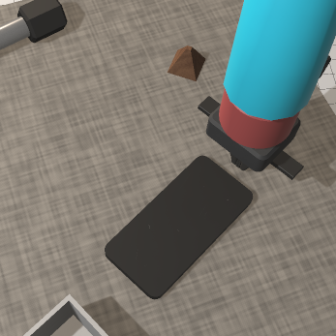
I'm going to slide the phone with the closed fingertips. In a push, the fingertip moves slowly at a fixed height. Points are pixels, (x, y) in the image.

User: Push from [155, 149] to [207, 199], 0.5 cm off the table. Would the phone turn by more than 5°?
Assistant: Yes.
